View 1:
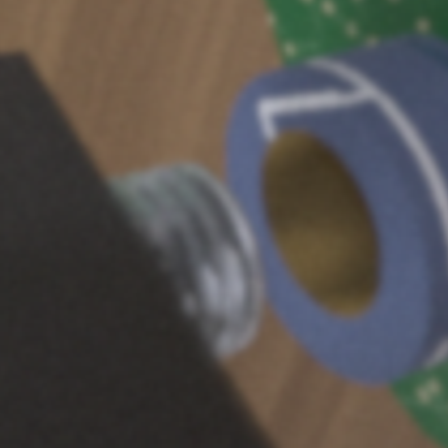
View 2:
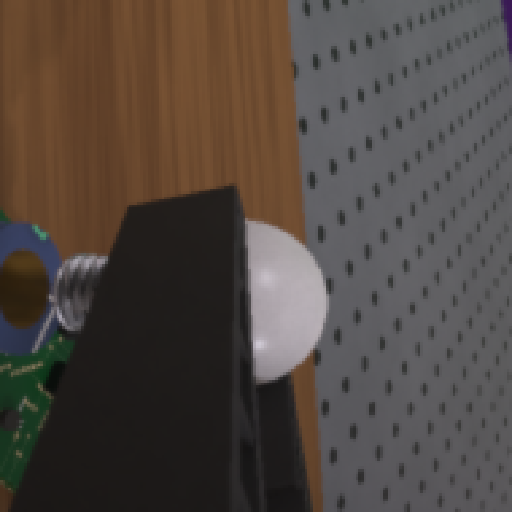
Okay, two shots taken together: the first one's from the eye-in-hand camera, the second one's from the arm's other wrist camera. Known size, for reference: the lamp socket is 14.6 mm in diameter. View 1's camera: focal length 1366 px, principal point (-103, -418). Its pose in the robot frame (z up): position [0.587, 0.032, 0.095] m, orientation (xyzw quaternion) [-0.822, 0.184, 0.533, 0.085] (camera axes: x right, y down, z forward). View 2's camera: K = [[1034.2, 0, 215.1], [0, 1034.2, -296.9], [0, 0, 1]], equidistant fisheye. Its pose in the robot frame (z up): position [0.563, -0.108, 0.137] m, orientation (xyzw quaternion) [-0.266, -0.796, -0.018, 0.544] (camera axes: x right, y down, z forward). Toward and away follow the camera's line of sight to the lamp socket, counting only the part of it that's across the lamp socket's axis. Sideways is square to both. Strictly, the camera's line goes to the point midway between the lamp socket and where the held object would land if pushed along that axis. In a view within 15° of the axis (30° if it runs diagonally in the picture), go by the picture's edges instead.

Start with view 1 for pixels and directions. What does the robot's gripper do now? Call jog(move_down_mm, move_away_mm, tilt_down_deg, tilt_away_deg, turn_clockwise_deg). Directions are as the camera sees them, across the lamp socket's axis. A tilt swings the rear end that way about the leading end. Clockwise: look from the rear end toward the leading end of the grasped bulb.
jog(0.2, 0.1, 2, 1, 0)
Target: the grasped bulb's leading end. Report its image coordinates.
(212, 253)
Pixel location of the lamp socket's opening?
(317, 221)
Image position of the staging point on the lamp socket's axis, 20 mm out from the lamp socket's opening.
(115, 286)
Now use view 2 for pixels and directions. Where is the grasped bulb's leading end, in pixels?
(74, 292)
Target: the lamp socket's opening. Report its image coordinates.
(23, 288)
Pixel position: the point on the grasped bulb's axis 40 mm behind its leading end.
(297, 304)
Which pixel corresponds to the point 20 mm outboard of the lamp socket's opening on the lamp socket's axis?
(120, 293)
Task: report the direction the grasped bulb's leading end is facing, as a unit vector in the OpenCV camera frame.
[-0.88, 0.22, 0.41]
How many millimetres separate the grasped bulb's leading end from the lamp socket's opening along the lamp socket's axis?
10.8 mm
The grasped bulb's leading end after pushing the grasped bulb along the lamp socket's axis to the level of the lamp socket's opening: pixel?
(24, 289)
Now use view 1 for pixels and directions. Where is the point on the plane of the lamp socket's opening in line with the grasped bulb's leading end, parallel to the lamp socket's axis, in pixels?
(317, 218)
